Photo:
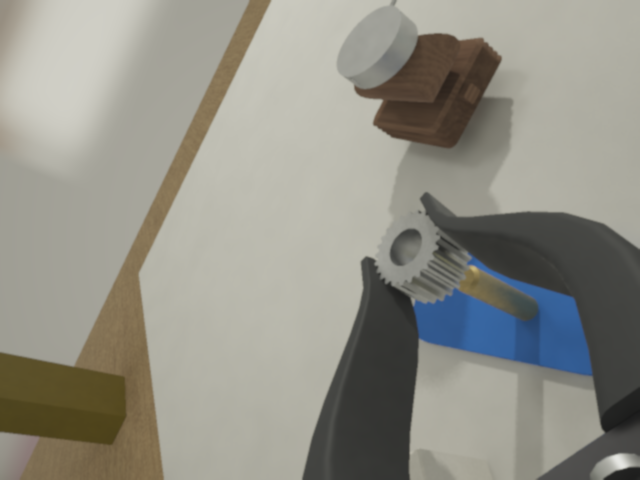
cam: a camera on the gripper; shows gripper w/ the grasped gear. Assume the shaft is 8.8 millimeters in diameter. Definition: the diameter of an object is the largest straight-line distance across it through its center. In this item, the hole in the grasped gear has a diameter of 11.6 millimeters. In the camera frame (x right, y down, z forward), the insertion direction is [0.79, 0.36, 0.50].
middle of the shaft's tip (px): (464, 277)
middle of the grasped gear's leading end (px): (436, 266)
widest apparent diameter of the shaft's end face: 21 px
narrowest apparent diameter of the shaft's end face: 17 px
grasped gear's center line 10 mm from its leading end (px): (414, 252)
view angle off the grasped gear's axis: 44 degrees
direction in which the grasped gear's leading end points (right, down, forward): [0.75, 0.41, 0.52]
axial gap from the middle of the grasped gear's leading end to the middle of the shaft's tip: 13 mm

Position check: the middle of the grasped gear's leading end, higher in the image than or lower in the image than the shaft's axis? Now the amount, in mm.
lower, 1 mm

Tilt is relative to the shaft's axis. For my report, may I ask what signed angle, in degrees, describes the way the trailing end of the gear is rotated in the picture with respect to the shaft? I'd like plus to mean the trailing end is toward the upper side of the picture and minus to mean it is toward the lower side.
+4°
